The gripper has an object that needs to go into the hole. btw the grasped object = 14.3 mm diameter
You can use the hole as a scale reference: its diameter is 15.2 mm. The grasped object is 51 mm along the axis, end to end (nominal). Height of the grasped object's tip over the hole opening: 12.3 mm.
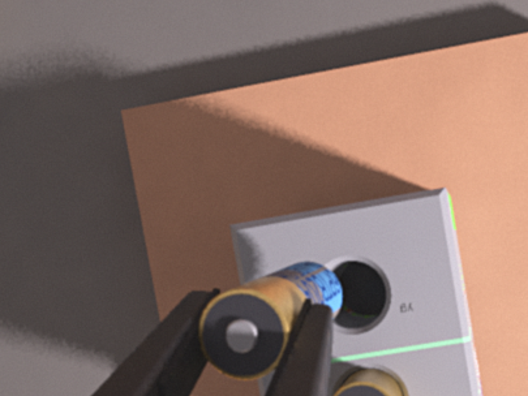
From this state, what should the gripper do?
Swing the object's tail end 3 degrees up in the image, pivoting on its tip. Shift the object 7.5 mm right and 0.7 mm down in the image. Then push it straight in.
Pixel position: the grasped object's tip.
[308, 295]
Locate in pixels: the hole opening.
[351, 295]
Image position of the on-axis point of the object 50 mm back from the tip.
[242, 335]
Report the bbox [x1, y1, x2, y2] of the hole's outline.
[317, 260, 386, 329]
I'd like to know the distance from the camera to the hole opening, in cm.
20.3 cm
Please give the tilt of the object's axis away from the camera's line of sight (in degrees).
14 degrees
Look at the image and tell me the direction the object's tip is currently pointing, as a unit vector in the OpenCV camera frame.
[0.12, -0.14, 0.98]
